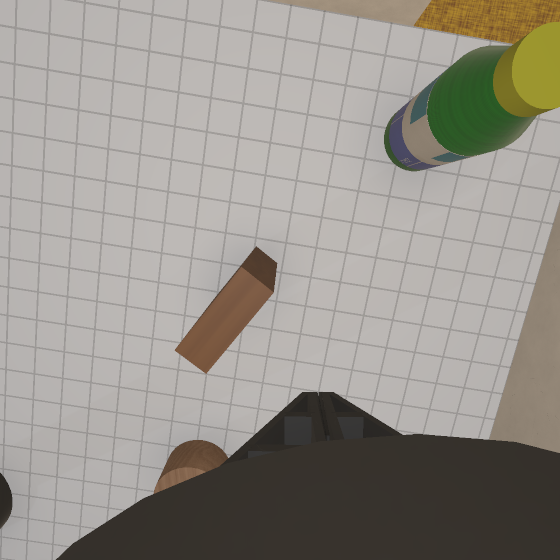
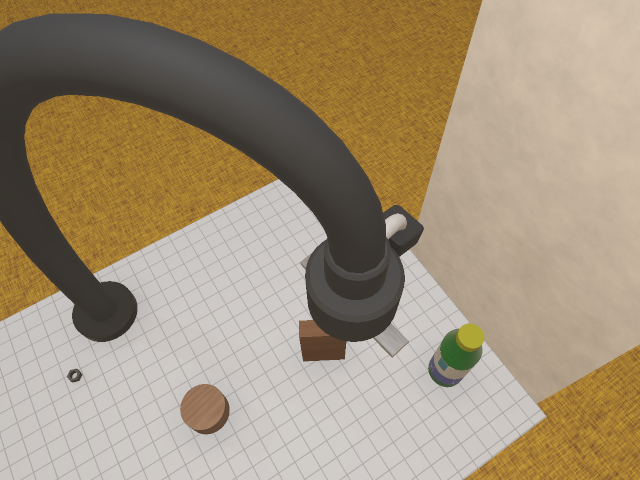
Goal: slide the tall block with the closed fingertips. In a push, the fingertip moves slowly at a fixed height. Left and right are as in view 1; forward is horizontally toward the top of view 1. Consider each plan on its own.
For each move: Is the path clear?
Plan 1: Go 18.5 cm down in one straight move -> No
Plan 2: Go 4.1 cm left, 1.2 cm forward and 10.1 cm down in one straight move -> No
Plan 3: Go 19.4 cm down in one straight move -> No
